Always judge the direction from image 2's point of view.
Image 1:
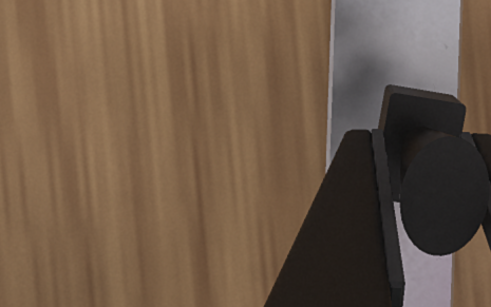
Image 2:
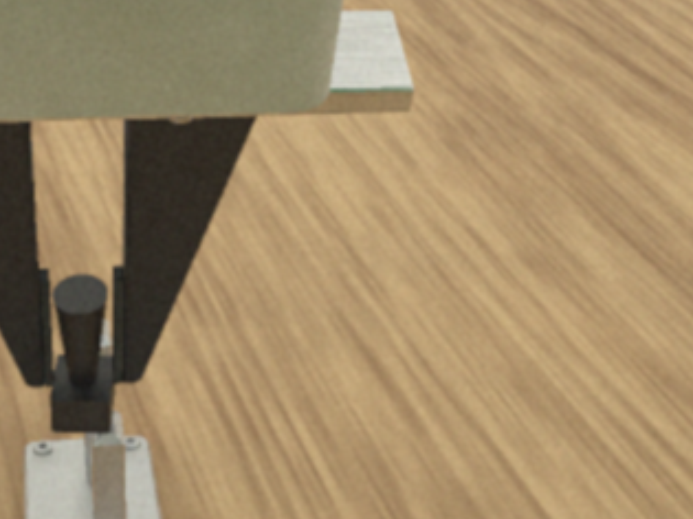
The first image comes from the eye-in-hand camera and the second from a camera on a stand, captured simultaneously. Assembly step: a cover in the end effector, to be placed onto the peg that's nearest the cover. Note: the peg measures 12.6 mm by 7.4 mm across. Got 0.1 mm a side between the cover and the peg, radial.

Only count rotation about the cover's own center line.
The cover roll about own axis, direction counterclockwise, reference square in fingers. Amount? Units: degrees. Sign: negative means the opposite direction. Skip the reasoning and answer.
-7

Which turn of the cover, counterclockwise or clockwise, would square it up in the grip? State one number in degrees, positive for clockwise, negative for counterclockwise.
-7
